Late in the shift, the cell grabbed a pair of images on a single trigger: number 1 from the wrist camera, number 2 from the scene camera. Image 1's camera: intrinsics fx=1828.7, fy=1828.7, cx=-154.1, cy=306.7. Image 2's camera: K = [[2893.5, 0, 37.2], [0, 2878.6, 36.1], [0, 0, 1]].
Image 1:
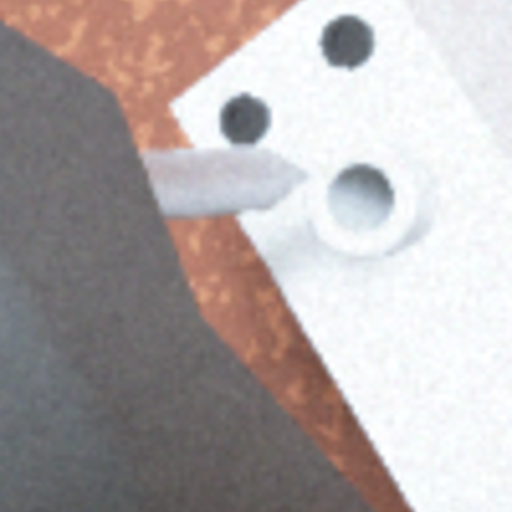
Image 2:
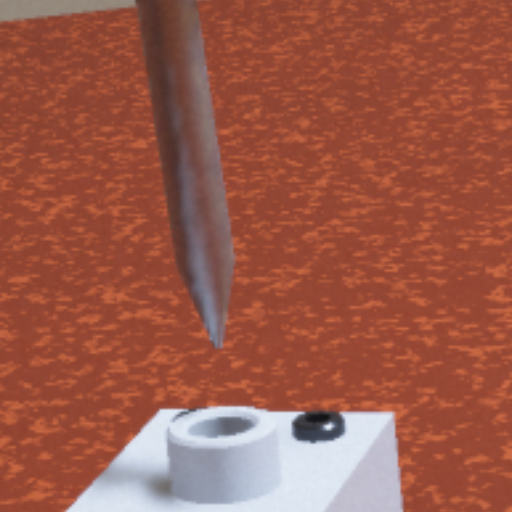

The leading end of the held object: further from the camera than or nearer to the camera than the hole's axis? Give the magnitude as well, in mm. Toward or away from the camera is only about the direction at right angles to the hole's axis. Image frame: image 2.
2.7 mm further
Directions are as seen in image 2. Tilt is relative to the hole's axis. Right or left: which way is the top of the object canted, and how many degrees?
Left, 2 degrees
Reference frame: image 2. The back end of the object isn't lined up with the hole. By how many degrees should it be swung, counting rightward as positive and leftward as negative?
+2°
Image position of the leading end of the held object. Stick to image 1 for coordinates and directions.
[305, 175]
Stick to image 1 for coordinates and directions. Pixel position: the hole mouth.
[357, 199]
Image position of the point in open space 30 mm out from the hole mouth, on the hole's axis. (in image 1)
[183, 206]
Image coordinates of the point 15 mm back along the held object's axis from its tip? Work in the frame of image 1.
[212, 182]
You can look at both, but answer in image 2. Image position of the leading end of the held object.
[218, 347]
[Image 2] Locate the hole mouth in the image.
[220, 423]
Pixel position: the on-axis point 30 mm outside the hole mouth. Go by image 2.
[185, 88]
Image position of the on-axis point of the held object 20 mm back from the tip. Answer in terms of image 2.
[185, 126]
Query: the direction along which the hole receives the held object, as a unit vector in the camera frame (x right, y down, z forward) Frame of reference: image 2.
[0.11, 0.97, 0.20]
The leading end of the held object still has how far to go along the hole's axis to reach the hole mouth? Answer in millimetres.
6.1 mm
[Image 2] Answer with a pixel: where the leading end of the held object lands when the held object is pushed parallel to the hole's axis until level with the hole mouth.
[225, 412]
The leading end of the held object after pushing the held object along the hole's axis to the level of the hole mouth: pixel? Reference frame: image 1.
[336, 174]
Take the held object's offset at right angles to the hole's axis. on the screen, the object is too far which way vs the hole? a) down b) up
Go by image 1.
b
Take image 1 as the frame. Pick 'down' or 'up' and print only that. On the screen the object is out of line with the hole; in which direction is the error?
up
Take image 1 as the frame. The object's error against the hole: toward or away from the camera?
Away
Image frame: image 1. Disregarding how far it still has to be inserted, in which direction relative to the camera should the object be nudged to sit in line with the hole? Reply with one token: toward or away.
toward
